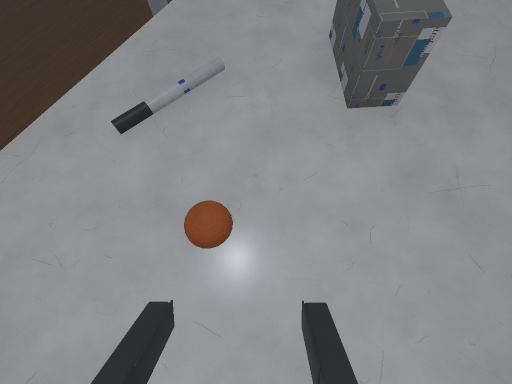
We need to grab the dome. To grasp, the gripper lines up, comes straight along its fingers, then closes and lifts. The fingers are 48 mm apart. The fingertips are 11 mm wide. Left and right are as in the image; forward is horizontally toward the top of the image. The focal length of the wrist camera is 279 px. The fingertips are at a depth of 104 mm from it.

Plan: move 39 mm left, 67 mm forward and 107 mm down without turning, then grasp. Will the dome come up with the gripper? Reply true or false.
false
